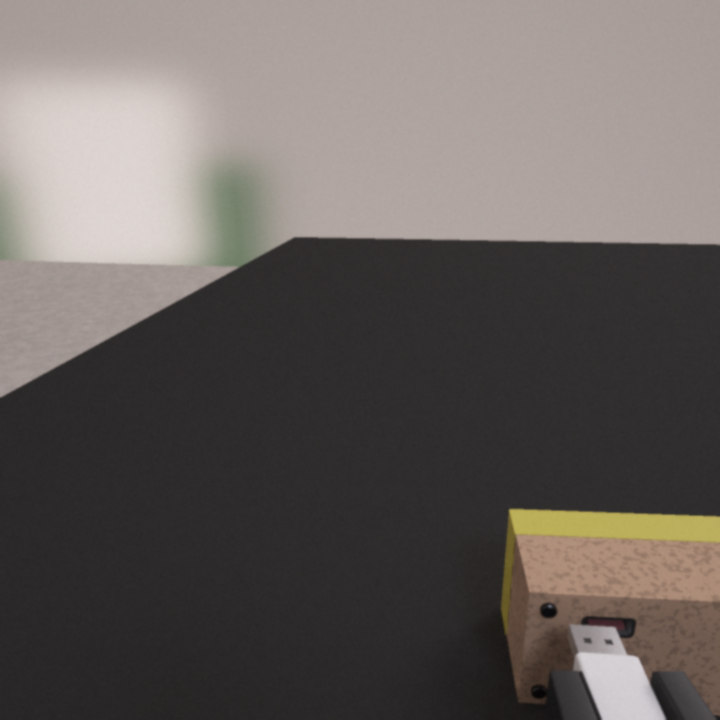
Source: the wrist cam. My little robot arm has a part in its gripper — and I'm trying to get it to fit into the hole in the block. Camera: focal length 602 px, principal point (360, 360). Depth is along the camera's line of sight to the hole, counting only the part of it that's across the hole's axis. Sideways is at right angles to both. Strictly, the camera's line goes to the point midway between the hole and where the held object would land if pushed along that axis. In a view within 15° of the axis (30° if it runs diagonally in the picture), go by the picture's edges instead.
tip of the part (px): (591, 632)
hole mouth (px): (607, 627)
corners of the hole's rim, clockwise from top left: (585, 618), (632, 621), (630, 635), (583, 632)
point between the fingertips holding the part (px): (613, 688)
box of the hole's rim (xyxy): [583, 618, 632, 635]
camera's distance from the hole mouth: 19.7 cm
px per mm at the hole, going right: 3.7

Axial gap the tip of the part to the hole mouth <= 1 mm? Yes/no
no
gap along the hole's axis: 8 mm
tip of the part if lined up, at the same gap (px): (616, 649)
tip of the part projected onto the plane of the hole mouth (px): (583, 610)
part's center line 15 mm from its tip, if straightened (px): (607, 680)

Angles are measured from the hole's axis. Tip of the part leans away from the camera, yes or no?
Yes

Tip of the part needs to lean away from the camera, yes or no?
No

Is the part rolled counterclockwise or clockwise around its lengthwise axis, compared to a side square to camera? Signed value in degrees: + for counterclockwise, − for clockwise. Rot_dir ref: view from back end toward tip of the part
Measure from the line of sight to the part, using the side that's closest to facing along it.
-23

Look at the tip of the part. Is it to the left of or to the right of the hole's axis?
left

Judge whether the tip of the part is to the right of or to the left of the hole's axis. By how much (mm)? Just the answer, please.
5 mm left

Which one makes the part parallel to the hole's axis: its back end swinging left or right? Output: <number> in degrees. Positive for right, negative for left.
-1

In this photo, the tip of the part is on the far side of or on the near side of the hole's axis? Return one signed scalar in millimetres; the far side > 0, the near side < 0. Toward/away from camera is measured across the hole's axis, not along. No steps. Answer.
-8
